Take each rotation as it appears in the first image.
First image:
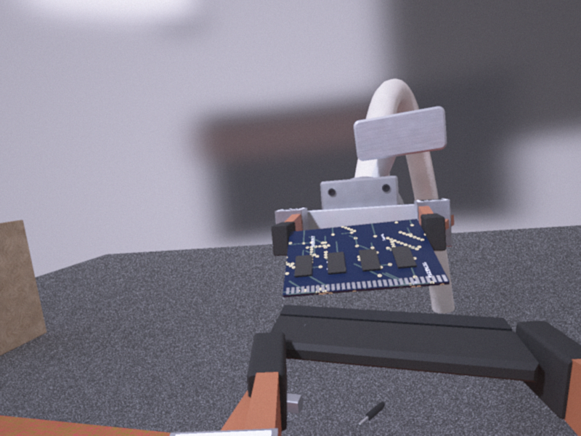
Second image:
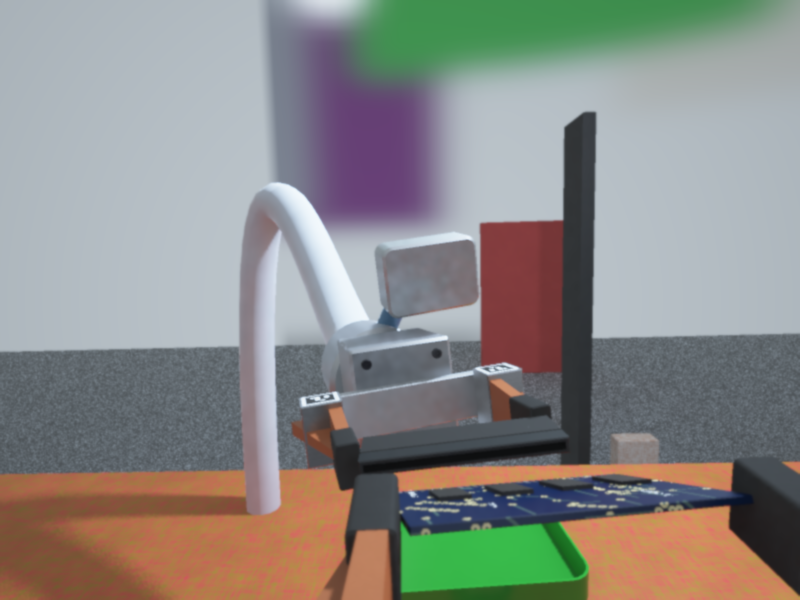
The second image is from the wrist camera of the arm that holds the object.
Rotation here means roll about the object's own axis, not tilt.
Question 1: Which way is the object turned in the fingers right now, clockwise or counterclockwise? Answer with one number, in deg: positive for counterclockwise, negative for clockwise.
-1
